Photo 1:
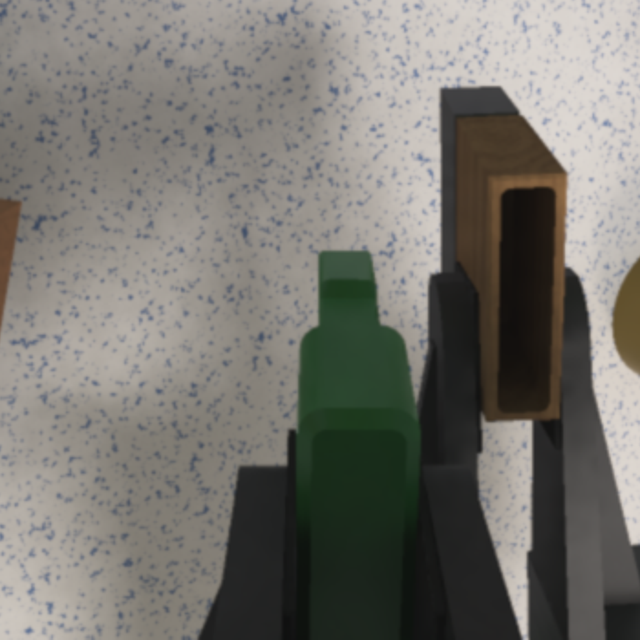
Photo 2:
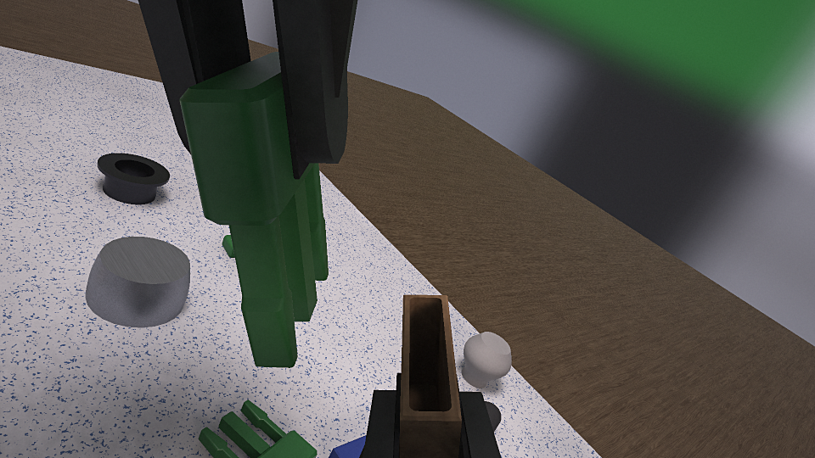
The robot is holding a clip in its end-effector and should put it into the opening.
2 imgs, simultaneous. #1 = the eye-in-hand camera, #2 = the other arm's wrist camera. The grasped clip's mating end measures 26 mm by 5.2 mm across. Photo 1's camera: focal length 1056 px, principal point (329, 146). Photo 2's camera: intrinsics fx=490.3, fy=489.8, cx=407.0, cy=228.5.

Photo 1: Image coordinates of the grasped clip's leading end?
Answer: (343, 358)
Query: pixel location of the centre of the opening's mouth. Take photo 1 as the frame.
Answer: (525, 304)
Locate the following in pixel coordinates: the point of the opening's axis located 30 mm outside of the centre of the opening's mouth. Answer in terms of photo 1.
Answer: (605, 469)
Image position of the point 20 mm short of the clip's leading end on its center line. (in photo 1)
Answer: (348, 474)
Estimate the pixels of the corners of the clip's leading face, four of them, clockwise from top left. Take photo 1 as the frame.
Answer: (318, 250), (371, 250), (366, 459), (316, 458)
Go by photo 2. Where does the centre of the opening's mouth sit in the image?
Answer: (427, 345)
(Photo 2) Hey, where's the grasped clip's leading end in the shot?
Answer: (296, 313)
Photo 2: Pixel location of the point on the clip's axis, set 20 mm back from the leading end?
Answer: (280, 189)
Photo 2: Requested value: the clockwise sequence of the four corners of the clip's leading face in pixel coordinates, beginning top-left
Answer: (299, 271), (329, 272), (293, 368), (253, 366)
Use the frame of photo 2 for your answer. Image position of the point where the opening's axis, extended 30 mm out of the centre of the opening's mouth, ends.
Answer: (435, 168)
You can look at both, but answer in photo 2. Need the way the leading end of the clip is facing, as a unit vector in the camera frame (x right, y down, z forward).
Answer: [0.00, 0.89, 0.45]
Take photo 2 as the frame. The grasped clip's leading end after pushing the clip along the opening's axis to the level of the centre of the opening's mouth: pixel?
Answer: (300, 349)
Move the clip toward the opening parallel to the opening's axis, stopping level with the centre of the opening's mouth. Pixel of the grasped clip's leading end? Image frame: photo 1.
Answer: (340, 325)
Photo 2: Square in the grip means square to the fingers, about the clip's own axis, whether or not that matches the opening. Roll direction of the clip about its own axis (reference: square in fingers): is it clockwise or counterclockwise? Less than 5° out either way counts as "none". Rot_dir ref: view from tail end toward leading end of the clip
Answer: none
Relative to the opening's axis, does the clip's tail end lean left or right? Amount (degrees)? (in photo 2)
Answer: 1° left
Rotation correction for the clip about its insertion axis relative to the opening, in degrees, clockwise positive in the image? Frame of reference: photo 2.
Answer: -3
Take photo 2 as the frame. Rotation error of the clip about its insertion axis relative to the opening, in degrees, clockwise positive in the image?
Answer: +3
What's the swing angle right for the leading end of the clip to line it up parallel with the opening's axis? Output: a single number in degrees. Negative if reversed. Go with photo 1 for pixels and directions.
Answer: -1
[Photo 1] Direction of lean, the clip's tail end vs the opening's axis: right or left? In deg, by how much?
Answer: 1° left
